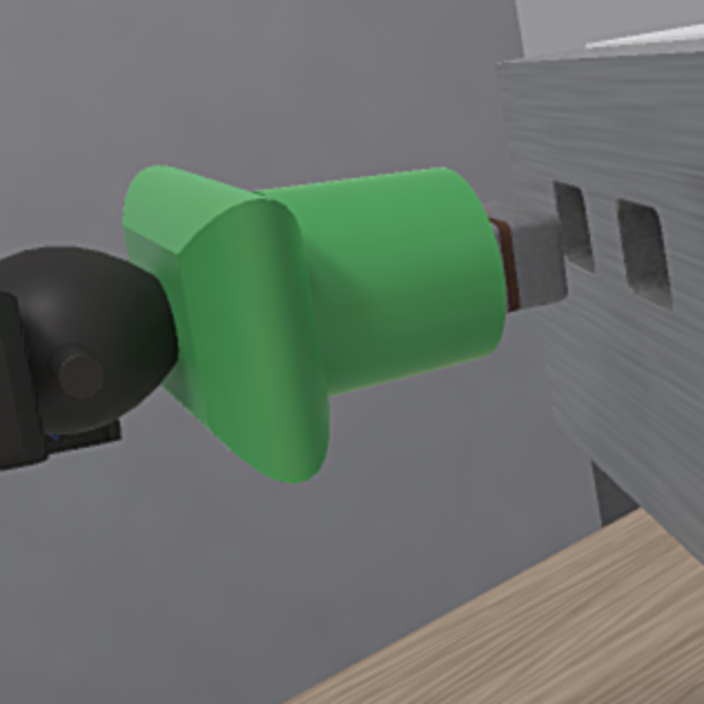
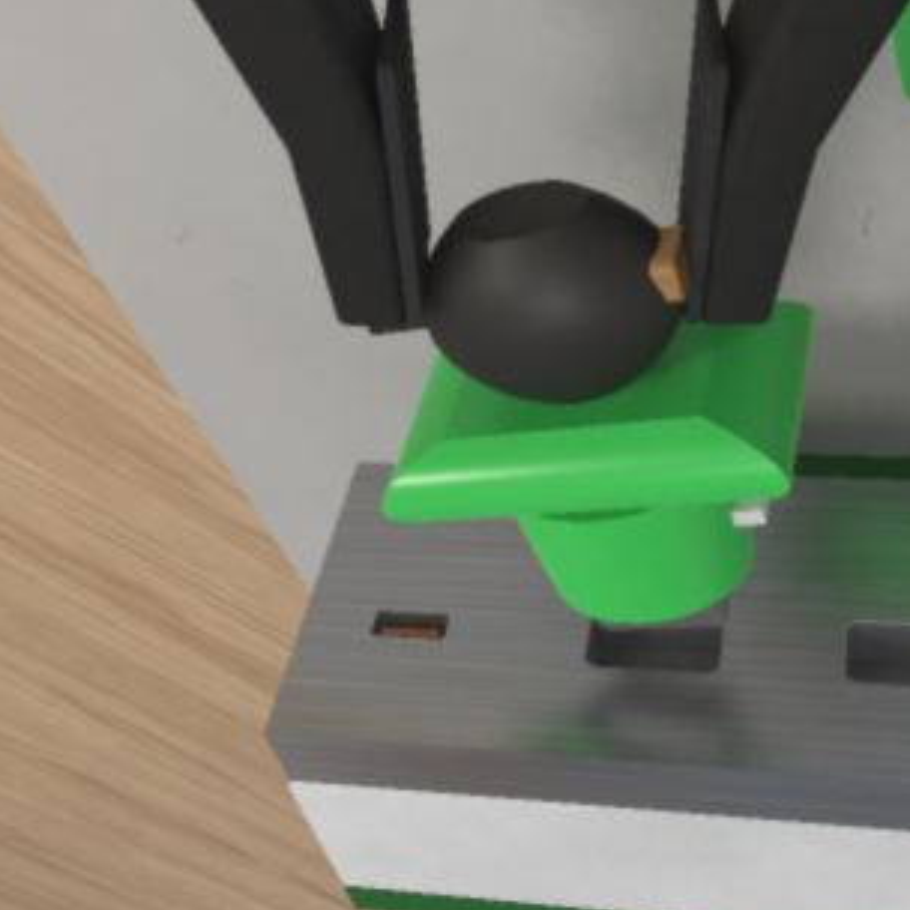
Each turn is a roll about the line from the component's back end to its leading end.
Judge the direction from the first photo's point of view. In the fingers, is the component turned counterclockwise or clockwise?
clockwise

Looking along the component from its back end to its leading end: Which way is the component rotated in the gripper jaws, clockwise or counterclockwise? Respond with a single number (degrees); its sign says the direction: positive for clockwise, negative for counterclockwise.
12
